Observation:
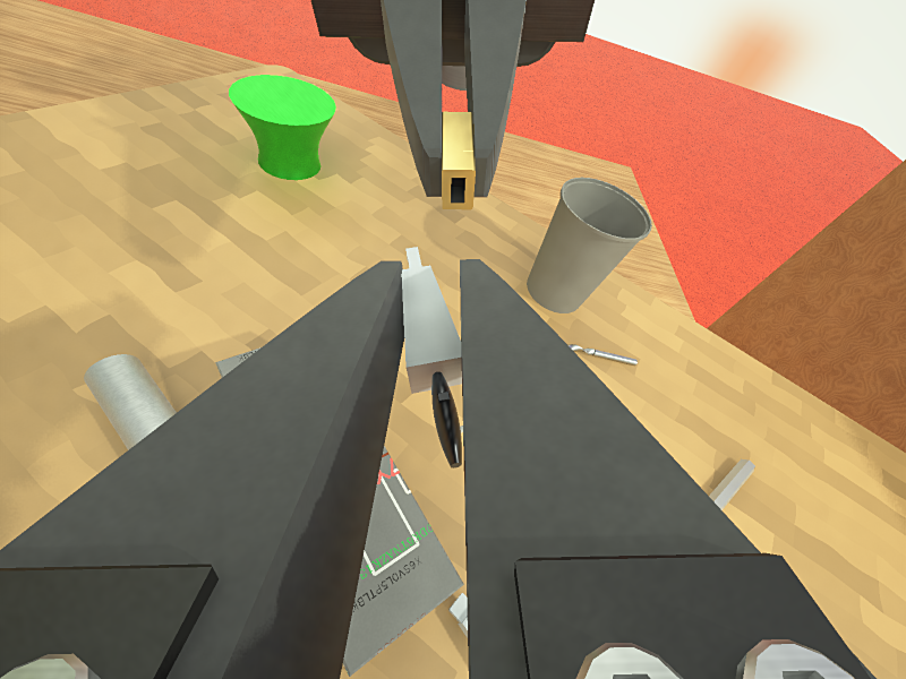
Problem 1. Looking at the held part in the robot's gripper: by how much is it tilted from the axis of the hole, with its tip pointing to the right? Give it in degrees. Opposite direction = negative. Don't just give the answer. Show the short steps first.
Tip at (412, 257)
50 mm back along its center line: (454, 459)
If it were straight, that would be at (404, 465)
The difference has a component of 50.8 px to the right
At about 5.24 px/mm, that's 50.8 / 5.24 = 9.7 mm
Its rear end leans asin(9.7 / 50) = 11° that way, so its tip points to the left
=> -11
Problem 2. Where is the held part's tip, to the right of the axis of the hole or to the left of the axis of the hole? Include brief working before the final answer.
Tip at (412, 257), hole at (458, 190)
Gap along the axis ≈ 23.5 mm
Pushed straight in, it lands at (415, 189)
Its miss has a component of 42.4 px to the left
Scale that way ≈ 3.65 px/mm
Offset = 42.4 / 3.65 = 11.6 mm
=> Left
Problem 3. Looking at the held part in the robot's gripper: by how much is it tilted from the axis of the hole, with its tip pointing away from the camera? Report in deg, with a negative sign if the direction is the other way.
1
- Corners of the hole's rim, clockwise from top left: (451, 177), (465, 177), (464, 203), (450, 202)
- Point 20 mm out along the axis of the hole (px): (459, 247)
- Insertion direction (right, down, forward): [-0.02, -0.89, 0.45]
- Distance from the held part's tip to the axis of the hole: 11.6 mm
